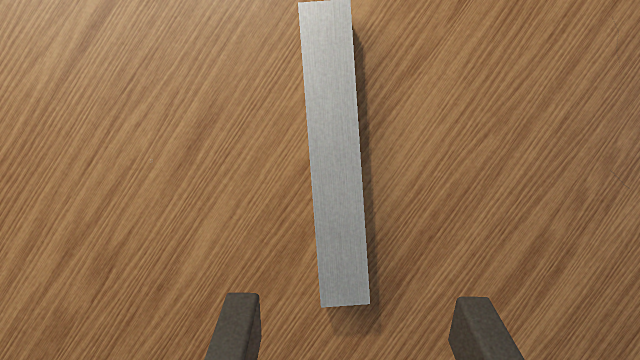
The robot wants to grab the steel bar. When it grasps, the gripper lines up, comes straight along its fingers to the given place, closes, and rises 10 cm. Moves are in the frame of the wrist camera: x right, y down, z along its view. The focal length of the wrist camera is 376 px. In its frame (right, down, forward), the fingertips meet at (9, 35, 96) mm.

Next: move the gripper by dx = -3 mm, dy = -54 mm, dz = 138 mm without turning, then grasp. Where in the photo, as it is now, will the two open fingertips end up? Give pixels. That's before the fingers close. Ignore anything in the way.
(291, 148) and (369, 150)

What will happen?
It's held firmly, and lifts cleanly.

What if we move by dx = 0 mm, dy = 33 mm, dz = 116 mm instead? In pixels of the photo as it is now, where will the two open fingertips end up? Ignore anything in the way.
(293, 300) and (379, 301)

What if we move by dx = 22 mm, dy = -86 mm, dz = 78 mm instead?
(333, 70) and (439, 72)

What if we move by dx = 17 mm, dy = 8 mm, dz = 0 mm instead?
(326, 347) and (516, 350)
